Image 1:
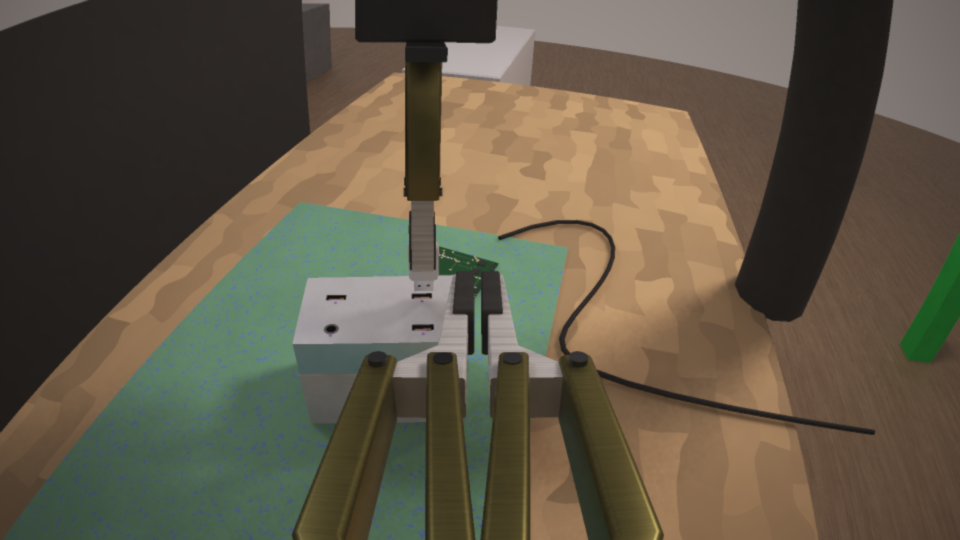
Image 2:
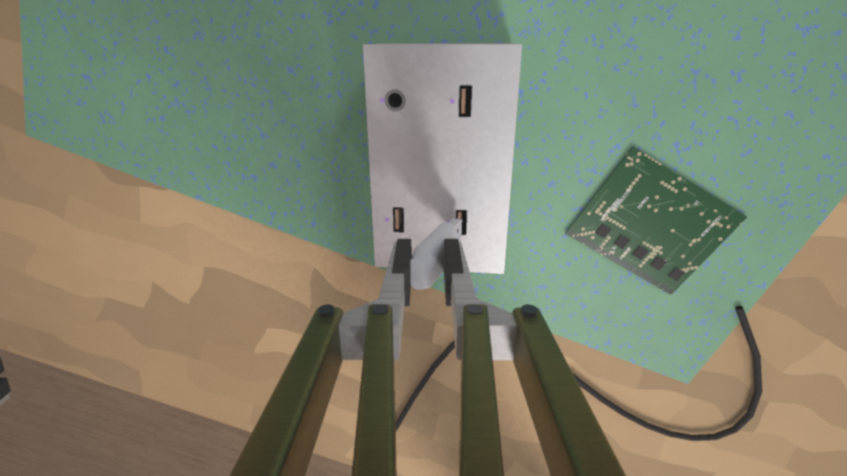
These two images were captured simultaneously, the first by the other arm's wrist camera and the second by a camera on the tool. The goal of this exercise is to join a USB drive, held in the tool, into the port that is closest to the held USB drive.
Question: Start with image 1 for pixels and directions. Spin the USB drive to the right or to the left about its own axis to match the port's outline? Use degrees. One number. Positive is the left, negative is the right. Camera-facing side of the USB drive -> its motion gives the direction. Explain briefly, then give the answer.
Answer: Across its tip, its midline runs from x=414, y=288 to x=433, y=288
Matched to the port, that would run from x=414, y=288 to x=433, y=288
So it's rolled about 0°
Answer: 0
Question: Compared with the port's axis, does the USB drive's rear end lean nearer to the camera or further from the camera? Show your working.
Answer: If it were straight, the USB drive would be seen about 52° from end-on
It's seen about 37° from end-on
Its rear end leans 52 - 37 = 15° nearer to the camera, so its tip points further from the camera
Answer: nearer
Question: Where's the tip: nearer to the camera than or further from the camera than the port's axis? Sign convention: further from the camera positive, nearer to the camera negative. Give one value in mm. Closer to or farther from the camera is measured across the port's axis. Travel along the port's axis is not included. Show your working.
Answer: Image 1: tip at x=423, y=288, port at x=421, y=296
Image 2: tip at x=456, y=231, port at x=461, y=222
Let g be the gap along the axis, d the offset away from image 1's camera, and s the offset to the right in image 1
s ≈ 1.4 mm
In image 1 it looks 4.7 mm out along the axis: 0.78 g + 0.62 d = 4.7
In image 2 it looks -1.5 mm across the axis (right is positive): 1.0 d + 0.07 s = -1.5
Solving: g = 7.3 mm, d = -1.6 mm
Answer: -1.6
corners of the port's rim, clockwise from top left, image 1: x=411, y=293, x=431, y=293, x=432, y=298, x=411, y=298
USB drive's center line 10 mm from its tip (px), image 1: x=423, y=278
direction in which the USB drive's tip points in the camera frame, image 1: [-0.07, 0.62, 0.78]
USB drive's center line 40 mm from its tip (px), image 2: x=421, y=268
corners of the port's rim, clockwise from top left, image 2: x=455, y=209, x=467, y=209, x=466, y=235, x=455, y=235
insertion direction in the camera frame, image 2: [0.12, -0.40, 0.91]
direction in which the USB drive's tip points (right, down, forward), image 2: [0.38, -0.36, 0.85]
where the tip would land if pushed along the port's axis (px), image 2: x=457, y=225
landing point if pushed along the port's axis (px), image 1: x=423, y=297
